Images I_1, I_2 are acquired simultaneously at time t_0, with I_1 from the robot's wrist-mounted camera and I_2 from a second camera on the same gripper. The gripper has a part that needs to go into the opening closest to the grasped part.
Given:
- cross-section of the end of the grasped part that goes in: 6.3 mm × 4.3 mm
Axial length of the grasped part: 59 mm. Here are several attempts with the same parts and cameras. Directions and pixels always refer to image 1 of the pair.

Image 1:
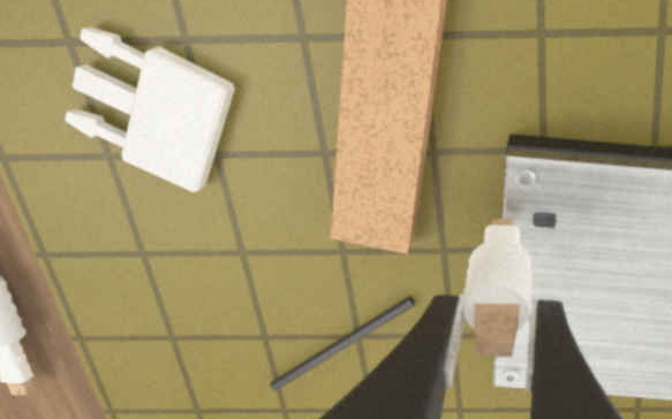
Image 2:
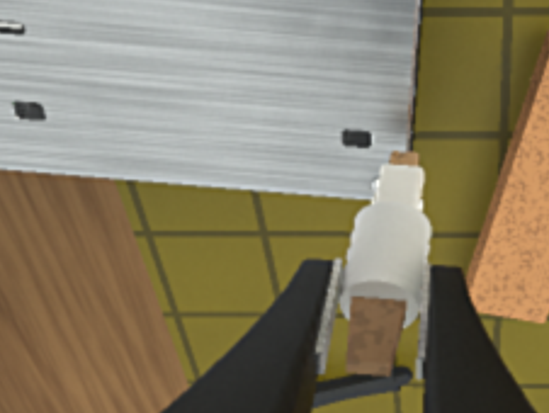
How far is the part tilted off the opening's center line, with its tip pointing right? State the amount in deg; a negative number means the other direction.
-2
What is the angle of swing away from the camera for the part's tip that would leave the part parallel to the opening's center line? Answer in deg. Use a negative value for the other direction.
0
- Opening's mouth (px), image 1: [544, 220]
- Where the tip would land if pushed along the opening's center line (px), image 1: [504, 217]

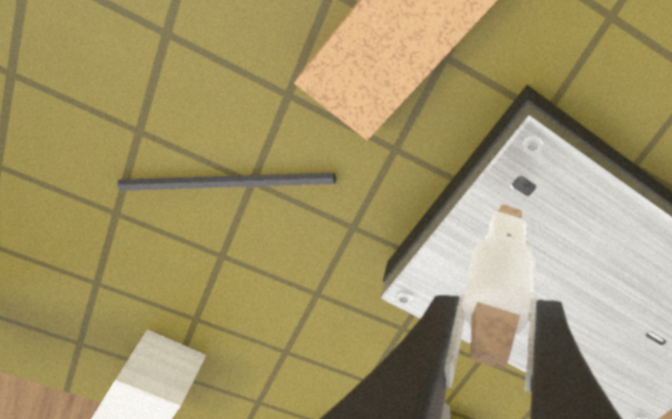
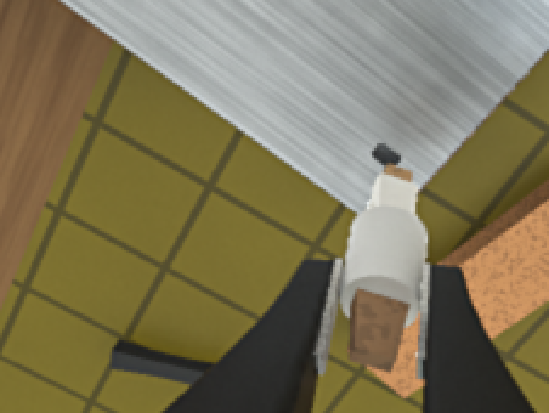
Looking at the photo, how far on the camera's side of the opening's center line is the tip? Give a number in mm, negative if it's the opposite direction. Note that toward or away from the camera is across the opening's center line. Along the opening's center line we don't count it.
-1.5
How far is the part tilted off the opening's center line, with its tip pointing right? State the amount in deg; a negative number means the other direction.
4
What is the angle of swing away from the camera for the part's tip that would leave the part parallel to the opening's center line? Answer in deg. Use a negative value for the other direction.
-3
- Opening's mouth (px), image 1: [524, 186]
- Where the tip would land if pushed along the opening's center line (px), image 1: [509, 191]
